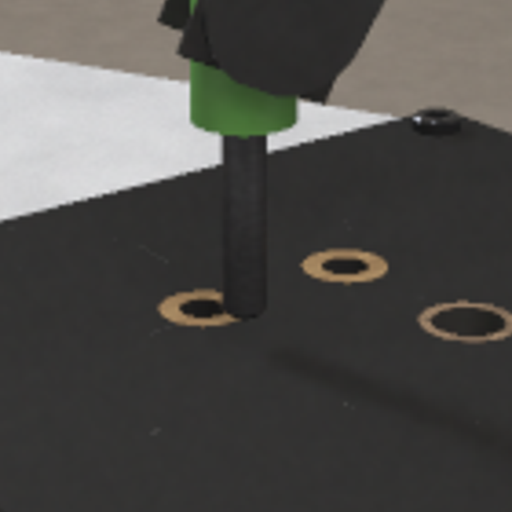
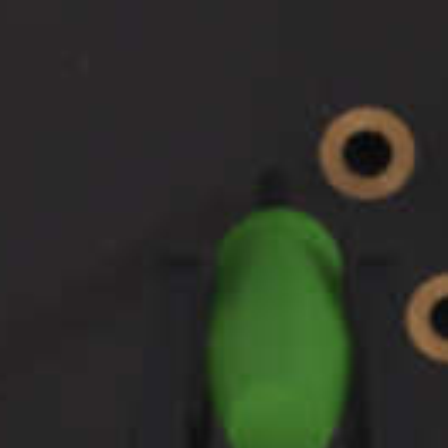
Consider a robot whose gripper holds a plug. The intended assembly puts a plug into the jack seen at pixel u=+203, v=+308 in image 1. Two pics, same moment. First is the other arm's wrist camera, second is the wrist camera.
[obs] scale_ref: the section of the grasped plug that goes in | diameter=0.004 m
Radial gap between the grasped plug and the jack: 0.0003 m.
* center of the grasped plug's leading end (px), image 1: (244, 313)
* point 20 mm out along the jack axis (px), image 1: (203, 101)
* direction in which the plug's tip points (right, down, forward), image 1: [0.02, 0.92, 0.38]
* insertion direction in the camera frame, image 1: [0.02, 0.92, 0.38]
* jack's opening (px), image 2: (367, 153)
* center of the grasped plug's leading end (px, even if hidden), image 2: (277, 188)
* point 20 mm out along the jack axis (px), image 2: (383, 237)
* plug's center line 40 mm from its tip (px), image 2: (278, 411)
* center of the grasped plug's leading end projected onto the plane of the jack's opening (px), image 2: (277, 178)
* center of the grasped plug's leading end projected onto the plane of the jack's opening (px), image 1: (244, 340)

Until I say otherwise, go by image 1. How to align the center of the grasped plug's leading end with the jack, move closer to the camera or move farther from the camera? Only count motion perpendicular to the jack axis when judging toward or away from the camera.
farther

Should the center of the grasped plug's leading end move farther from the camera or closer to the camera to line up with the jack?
farther

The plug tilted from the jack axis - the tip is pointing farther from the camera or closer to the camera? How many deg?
0°

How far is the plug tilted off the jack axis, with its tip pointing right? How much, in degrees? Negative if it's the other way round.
0

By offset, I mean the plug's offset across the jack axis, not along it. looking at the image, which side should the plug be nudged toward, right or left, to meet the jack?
left

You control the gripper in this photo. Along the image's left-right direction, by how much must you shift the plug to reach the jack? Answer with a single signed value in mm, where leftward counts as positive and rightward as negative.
+3.6 mm
